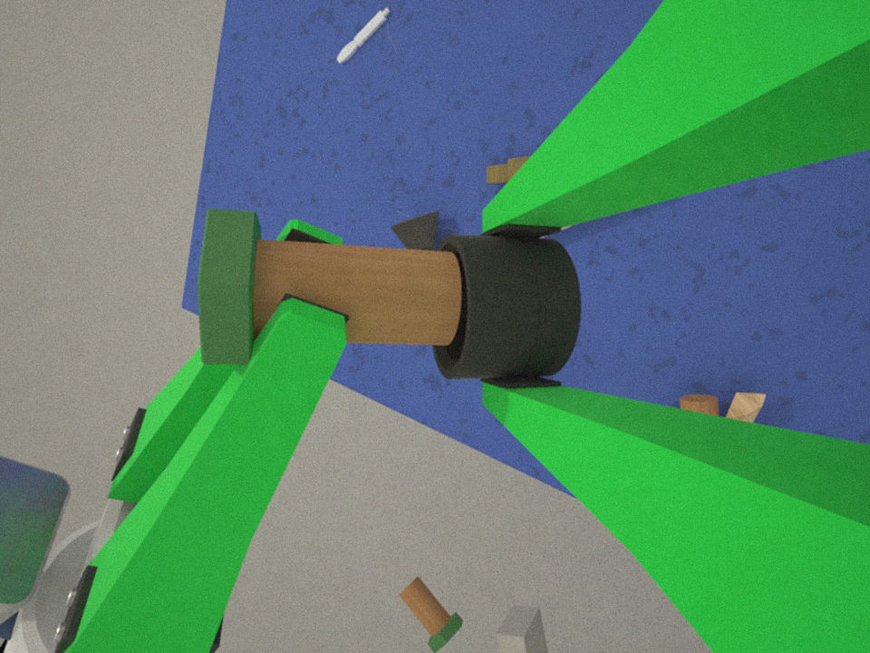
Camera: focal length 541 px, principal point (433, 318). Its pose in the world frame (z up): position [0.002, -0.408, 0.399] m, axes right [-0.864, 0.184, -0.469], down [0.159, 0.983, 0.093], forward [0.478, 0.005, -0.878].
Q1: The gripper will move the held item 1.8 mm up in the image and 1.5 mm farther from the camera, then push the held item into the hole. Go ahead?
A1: No. That move goes the wrong way. Shift the held item 1.8 mm down in the image and 1.5 mm farther from the camera. Then guide it straight in.
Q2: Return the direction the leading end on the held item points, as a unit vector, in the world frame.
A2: [-0.70, 0.21, -0.68]
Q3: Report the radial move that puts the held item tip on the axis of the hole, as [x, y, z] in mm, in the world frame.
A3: [1.3, 1.7, -0.9]
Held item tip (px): (446, 298)
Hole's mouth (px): (447, 307)
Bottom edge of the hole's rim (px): (446, 361)
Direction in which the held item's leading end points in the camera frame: [0.97, 0.03, 0.26]
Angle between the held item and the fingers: 69°
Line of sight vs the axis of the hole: 73°
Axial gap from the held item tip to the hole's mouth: 0.5 mm
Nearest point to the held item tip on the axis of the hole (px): (444, 307)
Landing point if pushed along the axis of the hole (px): (449, 298)
